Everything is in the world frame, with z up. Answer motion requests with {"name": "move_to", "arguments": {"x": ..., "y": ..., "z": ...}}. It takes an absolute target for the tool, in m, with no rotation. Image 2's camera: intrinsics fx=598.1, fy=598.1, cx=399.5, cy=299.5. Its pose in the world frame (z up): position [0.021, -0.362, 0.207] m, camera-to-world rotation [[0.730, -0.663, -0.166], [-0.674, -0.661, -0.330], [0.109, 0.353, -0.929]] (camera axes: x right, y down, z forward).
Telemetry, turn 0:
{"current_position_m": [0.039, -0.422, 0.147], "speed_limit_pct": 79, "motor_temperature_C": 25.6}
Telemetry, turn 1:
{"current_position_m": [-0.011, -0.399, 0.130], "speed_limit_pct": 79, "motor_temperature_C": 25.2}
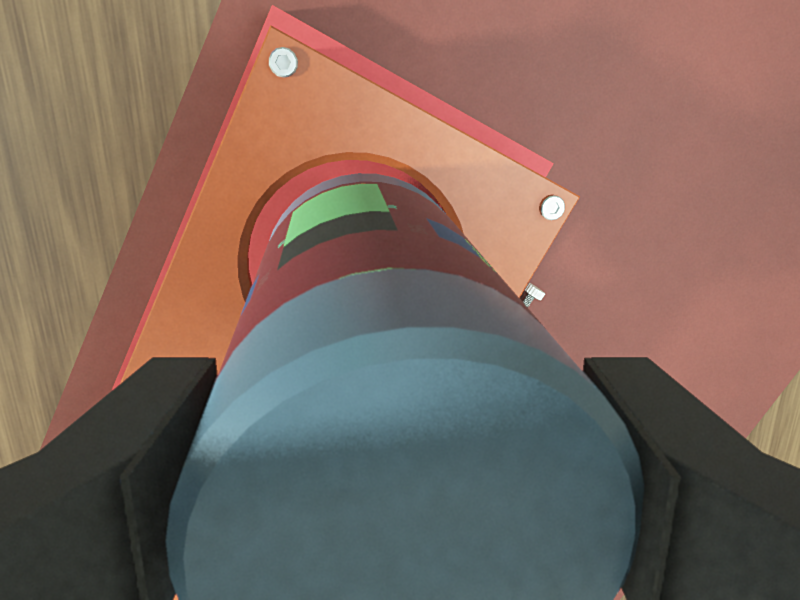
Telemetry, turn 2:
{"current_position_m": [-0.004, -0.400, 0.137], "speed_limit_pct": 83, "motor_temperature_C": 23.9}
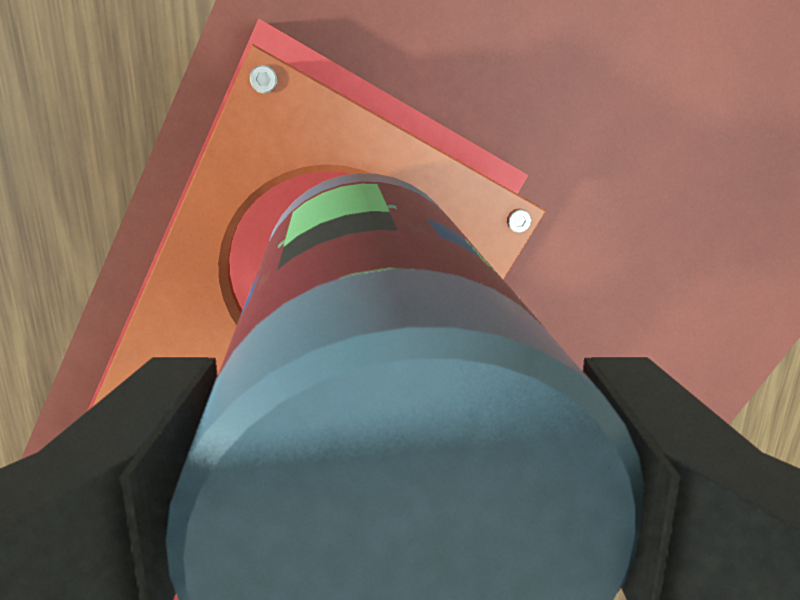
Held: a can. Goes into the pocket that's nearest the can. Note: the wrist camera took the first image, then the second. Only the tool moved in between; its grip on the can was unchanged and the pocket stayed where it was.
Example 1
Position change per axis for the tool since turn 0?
[-0.043, 0.022, -0.010]
